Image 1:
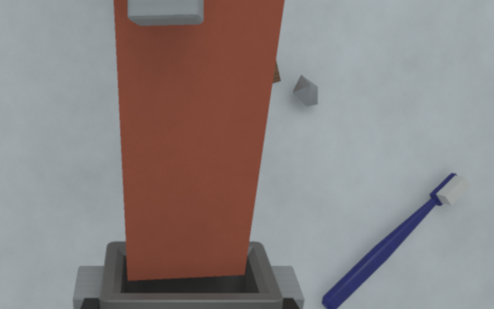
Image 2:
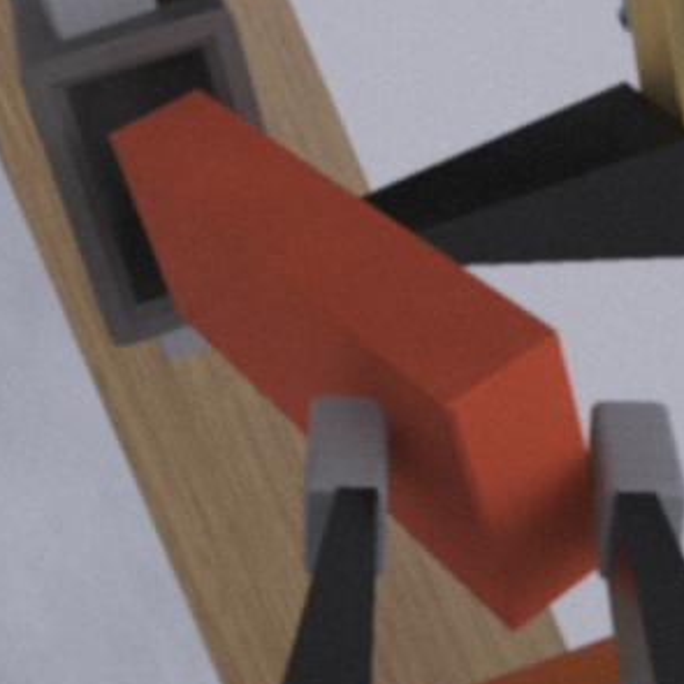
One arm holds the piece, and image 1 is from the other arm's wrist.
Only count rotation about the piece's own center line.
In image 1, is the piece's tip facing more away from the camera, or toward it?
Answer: Away
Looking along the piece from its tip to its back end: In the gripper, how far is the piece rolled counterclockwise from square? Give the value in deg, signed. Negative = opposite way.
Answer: -18
